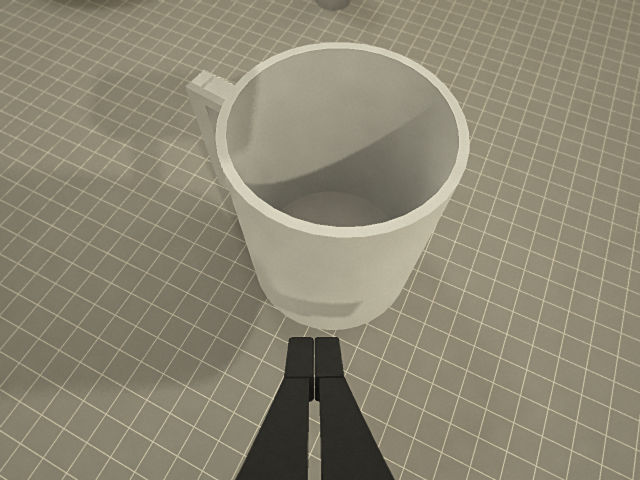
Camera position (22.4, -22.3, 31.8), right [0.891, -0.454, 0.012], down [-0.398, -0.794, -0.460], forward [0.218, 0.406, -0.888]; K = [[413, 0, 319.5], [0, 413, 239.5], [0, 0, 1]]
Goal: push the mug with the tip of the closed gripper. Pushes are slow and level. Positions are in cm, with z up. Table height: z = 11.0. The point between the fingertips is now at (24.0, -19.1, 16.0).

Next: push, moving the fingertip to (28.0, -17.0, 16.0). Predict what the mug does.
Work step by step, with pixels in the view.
The push goes from (314, 348) to (377, 261).
In the view, it goes mostly up.
The center of mass is at (324, 208). Projected to the push's height, it's at (324, 200).
The push's line passes right of the center of mass.
Pushing up, right of the center of mass, turns it counterclockwise.
Answer: It slides, and turns counterclockwise by about 20° (seen from above).

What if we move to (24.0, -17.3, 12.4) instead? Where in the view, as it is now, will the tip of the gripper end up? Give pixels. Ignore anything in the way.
(297, 332)
